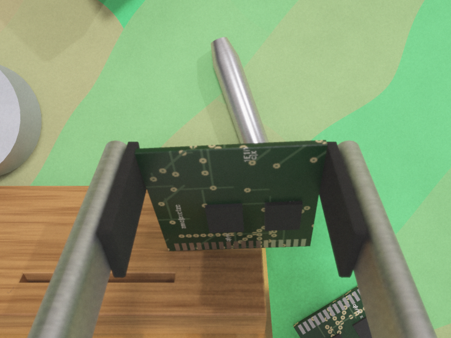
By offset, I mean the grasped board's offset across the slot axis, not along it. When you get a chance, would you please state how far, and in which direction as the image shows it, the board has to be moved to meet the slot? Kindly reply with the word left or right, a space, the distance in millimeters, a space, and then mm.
left 37.9 mm
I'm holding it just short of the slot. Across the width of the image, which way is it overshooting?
To the right.
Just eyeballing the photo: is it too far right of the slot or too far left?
It's too far right.
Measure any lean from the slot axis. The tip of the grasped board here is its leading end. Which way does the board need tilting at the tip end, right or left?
Left
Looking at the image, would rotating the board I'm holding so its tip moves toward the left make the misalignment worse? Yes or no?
No
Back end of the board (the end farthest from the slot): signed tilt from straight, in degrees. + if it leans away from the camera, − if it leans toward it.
-6°
